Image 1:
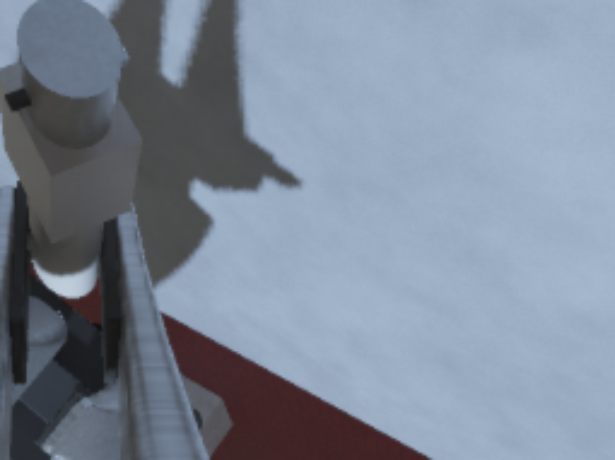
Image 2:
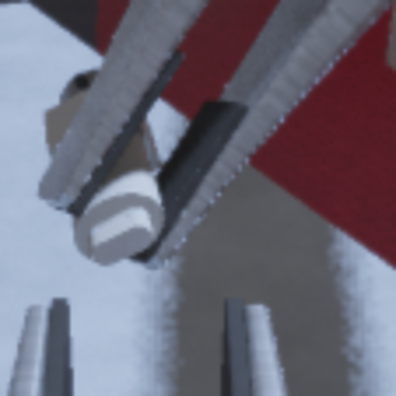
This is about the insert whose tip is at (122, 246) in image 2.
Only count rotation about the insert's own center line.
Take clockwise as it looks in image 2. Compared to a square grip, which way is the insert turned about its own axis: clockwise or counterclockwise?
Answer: Clockwise
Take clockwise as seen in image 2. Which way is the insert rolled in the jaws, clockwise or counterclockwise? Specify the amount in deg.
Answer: Clockwise, 25°
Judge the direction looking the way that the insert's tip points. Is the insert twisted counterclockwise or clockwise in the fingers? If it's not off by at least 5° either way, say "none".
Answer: Counterclockwise
